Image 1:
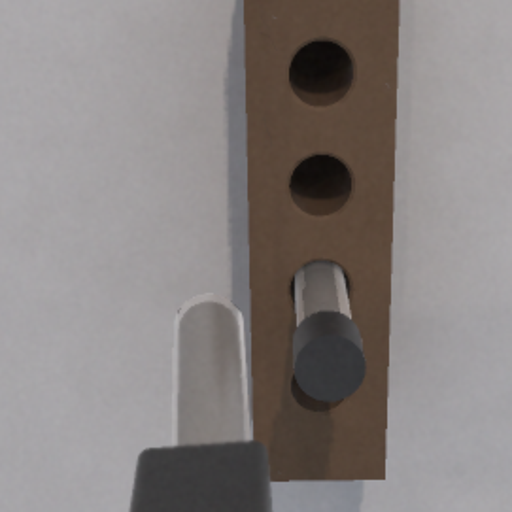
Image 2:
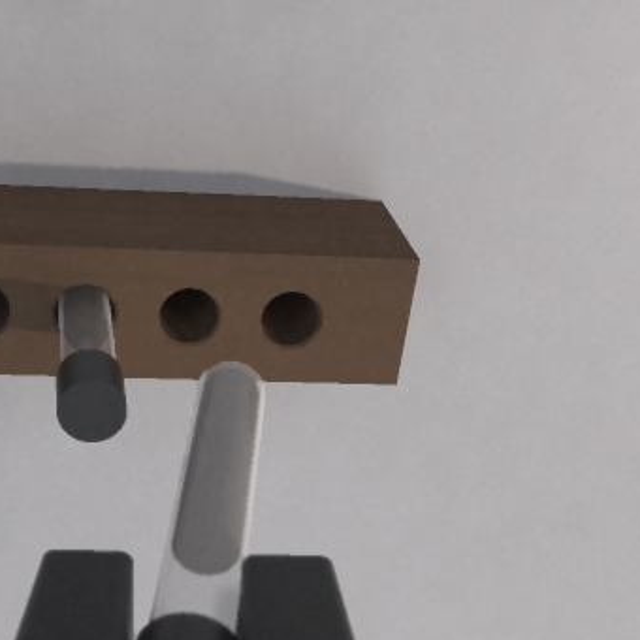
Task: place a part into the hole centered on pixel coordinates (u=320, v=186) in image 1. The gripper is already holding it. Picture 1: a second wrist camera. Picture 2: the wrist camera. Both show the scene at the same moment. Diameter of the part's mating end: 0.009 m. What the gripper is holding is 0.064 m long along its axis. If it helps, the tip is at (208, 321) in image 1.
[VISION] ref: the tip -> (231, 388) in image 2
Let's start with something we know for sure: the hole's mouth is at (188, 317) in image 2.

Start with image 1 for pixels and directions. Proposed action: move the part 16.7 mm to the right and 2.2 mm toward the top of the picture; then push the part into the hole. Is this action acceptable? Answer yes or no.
No. Swing the part's rear end 3° to the left and 11° toward the top of the picture, pivoting on its tip. Then make that move, and slide it straight in.
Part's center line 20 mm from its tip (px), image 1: (210, 412)
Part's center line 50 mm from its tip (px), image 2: (192, 633)
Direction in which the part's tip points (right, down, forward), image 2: [0.12, -0.56, 0.82]
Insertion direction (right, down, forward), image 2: [-0.09, -0.54, 0.84]
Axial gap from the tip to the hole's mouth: 59.3 mm
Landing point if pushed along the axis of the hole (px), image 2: (187, 225)
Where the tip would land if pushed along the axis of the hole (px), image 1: (221, 198)
